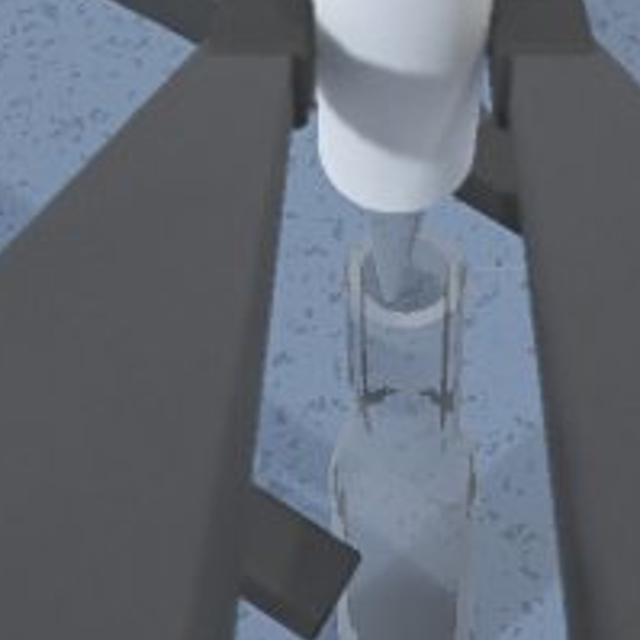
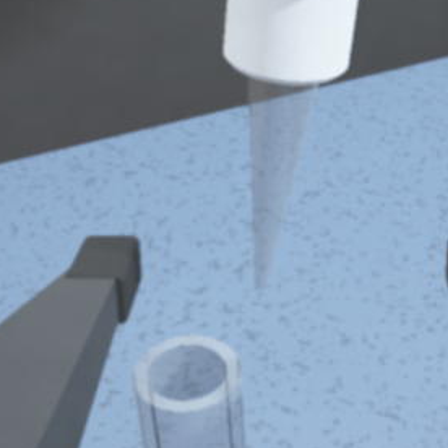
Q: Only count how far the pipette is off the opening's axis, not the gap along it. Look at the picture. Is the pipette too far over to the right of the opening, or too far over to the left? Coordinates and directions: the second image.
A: right
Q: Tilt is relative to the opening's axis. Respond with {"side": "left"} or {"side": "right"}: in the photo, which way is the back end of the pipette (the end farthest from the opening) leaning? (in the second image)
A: {"side": "right"}
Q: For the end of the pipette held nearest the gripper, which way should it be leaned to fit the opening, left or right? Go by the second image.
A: left
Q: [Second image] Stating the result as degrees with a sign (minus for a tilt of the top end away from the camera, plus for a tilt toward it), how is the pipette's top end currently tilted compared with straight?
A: -5°
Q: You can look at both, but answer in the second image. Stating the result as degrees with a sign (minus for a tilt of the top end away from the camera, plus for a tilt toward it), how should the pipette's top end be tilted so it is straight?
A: +5°
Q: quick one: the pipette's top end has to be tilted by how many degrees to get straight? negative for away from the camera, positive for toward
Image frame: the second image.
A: +5°
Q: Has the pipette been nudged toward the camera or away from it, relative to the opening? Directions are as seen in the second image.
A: Away from it
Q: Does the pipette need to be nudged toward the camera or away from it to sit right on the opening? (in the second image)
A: Toward it
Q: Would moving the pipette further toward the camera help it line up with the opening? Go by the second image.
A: Yes
